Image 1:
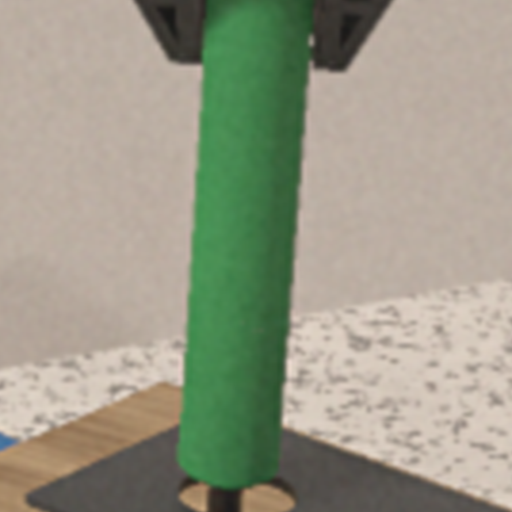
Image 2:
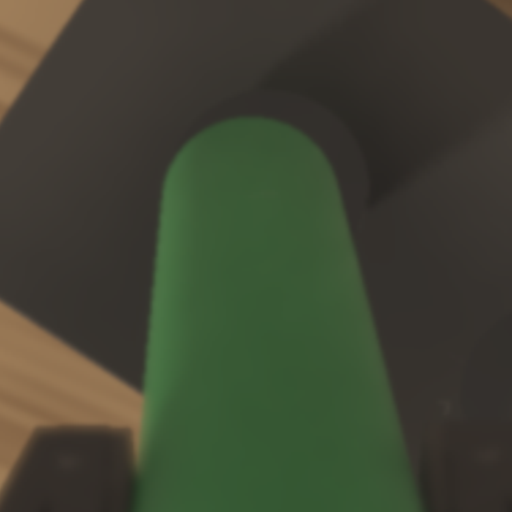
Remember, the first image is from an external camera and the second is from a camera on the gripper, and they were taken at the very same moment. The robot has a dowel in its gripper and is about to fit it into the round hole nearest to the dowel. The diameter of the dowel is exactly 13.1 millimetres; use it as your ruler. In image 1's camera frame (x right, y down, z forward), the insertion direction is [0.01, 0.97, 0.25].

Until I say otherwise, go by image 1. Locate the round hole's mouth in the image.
(237,492)

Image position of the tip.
(227,468)

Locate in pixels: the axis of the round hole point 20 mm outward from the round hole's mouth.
(242,349)

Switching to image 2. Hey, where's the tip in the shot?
(250,200)

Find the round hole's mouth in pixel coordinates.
(268,190)

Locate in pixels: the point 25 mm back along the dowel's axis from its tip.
(259,304)

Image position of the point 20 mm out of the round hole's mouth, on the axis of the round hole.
(266,246)

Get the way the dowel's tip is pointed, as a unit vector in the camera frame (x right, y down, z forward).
[-0.06, -0.37, 0.93]

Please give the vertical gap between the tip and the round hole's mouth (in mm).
3.4

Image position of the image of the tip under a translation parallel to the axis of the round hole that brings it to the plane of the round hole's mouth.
(251,191)

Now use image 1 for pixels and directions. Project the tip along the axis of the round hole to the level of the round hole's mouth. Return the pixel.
(227,492)

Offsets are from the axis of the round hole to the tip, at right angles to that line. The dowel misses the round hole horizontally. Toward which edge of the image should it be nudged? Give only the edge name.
right

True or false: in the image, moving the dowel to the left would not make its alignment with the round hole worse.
False

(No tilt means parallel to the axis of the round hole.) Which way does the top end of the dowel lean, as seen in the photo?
Right

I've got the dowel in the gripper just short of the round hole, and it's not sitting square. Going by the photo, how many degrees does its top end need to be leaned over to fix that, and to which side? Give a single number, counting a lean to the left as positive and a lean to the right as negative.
2°

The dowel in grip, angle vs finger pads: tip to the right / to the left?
left

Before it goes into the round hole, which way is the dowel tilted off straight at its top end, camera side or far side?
Camera side

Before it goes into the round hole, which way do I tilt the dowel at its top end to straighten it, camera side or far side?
Far side
